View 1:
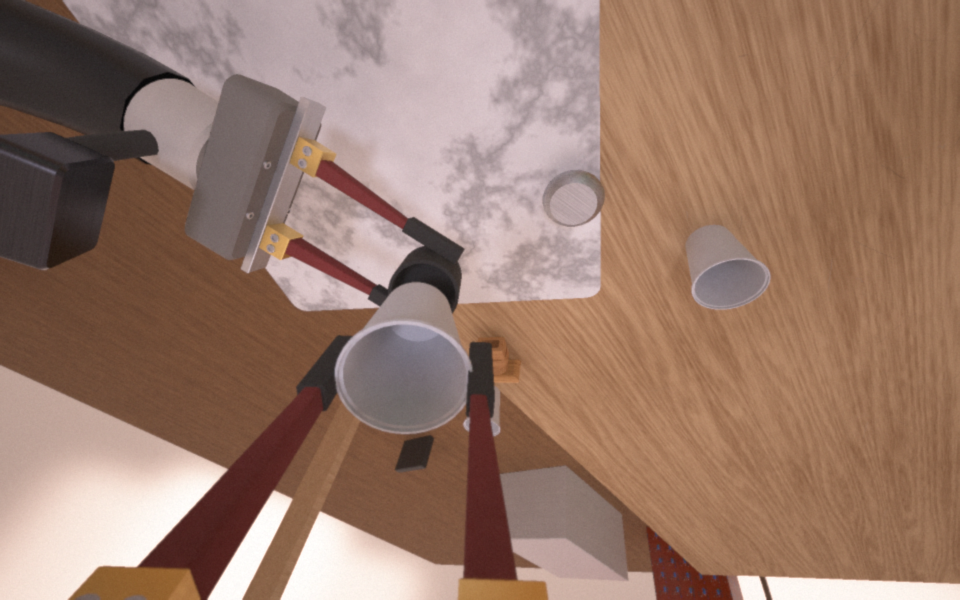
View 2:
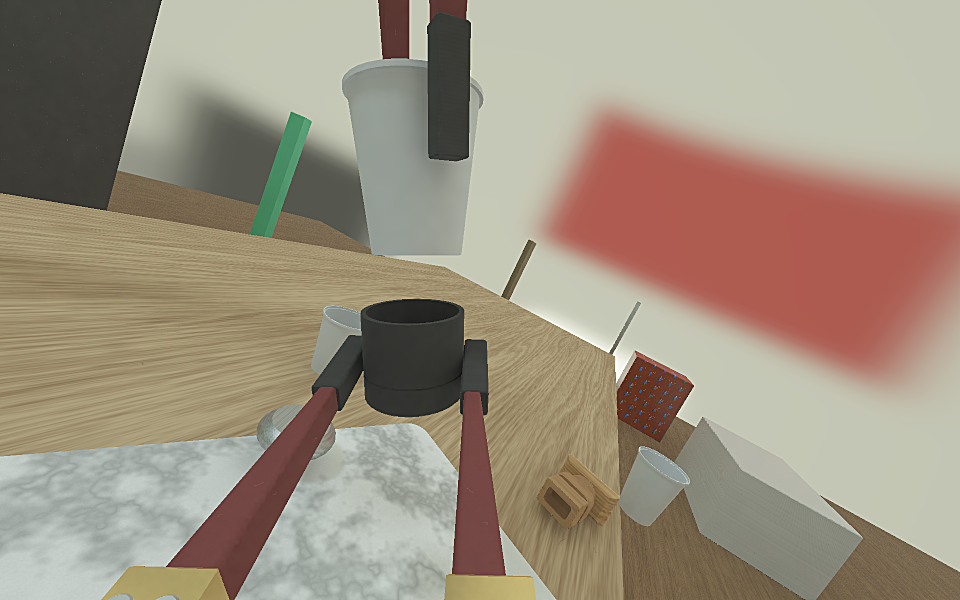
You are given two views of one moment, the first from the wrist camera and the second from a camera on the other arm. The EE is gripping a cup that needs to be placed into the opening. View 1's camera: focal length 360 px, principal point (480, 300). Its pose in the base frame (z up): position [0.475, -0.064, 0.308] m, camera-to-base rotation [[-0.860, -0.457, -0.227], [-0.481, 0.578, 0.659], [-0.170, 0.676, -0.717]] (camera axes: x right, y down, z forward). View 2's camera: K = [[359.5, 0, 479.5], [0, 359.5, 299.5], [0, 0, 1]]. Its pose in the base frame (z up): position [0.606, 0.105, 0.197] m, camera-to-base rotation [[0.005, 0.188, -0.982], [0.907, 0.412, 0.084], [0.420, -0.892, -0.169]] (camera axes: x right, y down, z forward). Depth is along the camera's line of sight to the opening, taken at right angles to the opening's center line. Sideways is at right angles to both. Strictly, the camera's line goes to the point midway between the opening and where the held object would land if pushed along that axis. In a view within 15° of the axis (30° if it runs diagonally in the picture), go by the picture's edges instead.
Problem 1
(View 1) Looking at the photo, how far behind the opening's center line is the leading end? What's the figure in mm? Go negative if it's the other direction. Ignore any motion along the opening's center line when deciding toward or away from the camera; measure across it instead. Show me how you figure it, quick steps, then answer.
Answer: View 1: leading end at (417, 313), opening at (423, 294)
View 2: leading end at (417, 254), opening at (413, 310)
Let g be the gap along the axis, d the offset away from view 1's camera, and s the offset to the right in view 1
s ≈ 0.9 mm
In view 1 it looks 10.9 mm out along the axis: 0.38 g + 0.92 d = 10.9
In view 2 it looks 22.9 mm out along the axis: 0.97 g - 0.01 d + 0.26 s = 22.9
Solving: g = 23.4 mm, d = 2.2 mm
Final answer: 2.2
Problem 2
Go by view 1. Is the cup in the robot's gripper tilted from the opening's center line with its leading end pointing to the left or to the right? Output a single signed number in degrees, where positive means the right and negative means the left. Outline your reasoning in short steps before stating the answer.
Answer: Leading end at (417, 313)
50 mm back along its center line: (408, 364)
If it were straight, that would be at (398, 361)
The difference has a component of 10.5 px to the right
At about 2.4 px/mm, that's 10.5 / 2.4 = 4.4 mm
Its tail end leans asin(4.4 / 50) = 5° that way, so its leading end points to the left
Final answer: -5
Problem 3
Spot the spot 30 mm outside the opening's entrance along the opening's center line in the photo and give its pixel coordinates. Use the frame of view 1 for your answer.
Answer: (415, 314)
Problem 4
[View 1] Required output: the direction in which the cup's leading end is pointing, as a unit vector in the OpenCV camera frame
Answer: [-0.08, -0.40, 0.91]
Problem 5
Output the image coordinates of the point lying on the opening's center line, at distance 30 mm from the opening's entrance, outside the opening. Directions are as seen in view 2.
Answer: (412, 238)
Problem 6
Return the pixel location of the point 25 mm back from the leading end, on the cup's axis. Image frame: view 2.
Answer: (416, 192)
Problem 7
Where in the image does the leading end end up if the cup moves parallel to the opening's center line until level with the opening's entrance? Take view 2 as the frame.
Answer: (418, 309)
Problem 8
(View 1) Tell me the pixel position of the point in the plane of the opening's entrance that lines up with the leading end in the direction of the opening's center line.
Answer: (423, 297)
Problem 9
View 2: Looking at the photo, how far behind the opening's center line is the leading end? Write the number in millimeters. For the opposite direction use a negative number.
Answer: 0.8
